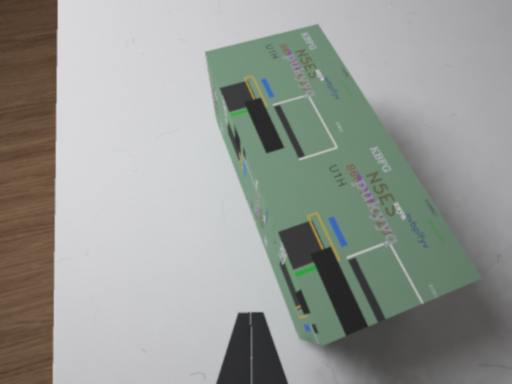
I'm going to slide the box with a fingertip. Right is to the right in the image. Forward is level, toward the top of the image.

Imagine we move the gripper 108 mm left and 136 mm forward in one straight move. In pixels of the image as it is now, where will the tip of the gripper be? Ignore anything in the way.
(71, 76)

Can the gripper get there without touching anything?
Yes.
